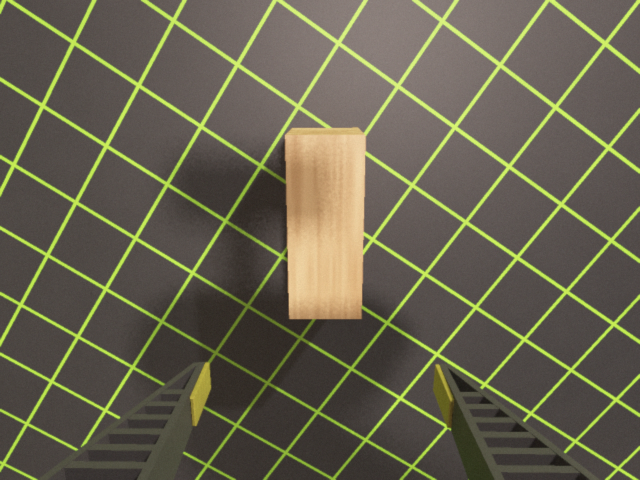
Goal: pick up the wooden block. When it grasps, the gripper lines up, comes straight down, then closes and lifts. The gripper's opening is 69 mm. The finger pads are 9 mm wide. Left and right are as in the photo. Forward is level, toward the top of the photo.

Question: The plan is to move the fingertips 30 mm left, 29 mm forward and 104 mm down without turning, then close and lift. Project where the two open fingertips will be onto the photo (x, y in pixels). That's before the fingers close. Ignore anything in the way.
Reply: (192, 209) and (331, 210)

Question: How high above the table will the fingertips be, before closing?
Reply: 13 mm

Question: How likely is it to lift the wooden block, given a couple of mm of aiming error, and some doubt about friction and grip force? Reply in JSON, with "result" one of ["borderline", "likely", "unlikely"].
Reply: {"result": "unlikely"}

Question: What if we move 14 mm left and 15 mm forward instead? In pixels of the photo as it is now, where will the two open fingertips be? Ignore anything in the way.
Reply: (159, 331) and (388, 333)

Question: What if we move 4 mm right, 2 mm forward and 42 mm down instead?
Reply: (243, 310) and (420, 311)

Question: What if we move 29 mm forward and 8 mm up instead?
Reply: (197, 299) and (446, 300)

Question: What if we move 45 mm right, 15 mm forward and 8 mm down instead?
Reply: (354, 321) and (574, 323)

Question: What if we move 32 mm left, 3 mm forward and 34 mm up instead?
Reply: (48, 439) and (333, 442)

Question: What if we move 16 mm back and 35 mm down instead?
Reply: (233, 361) and (411, 362)

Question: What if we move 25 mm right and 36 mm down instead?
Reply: (297, 323) and (479, 325)

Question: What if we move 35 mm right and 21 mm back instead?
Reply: (324, 432) and (540, 434)
